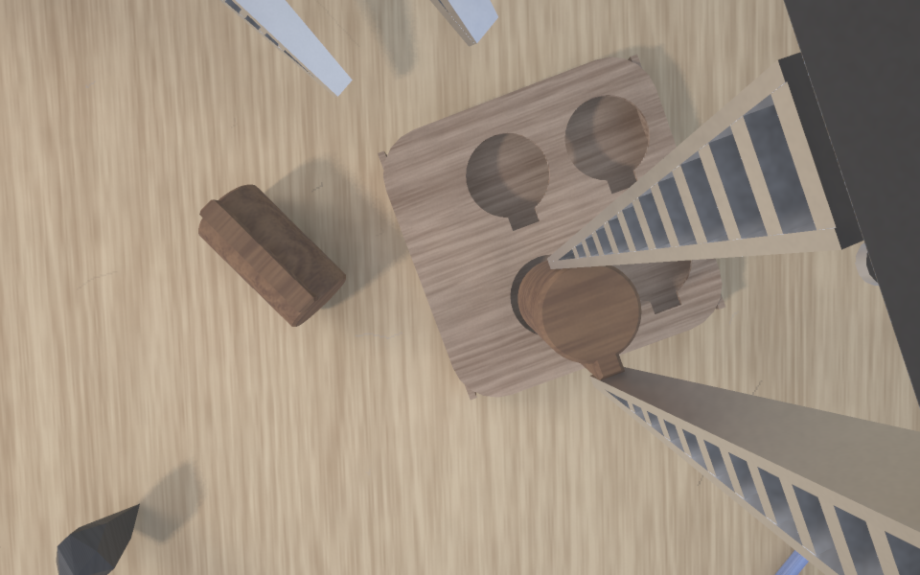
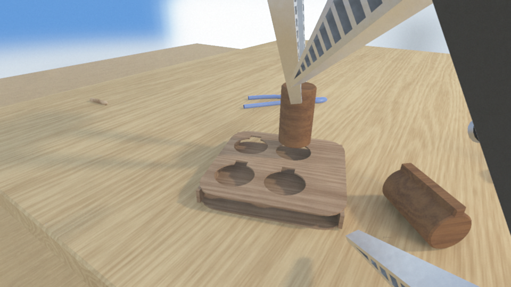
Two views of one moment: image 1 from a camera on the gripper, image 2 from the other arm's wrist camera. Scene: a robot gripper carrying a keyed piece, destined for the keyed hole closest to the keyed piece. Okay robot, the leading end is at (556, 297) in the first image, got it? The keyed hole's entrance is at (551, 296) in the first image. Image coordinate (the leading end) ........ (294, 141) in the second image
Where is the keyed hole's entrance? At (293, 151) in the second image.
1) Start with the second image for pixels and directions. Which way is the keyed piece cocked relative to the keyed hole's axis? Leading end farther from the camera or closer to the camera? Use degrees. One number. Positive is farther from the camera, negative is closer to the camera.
0
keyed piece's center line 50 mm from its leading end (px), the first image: (585, 310)
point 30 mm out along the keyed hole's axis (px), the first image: (565, 302)
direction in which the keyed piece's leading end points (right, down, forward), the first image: [0.01, -0.06, 1.00]
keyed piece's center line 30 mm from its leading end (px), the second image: (296, 112)
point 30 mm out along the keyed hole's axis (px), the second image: (295, 124)
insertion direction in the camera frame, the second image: [-0.01, 0.88, 0.47]
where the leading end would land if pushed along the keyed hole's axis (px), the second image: (293, 151)
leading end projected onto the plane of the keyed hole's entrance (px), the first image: (551, 295)
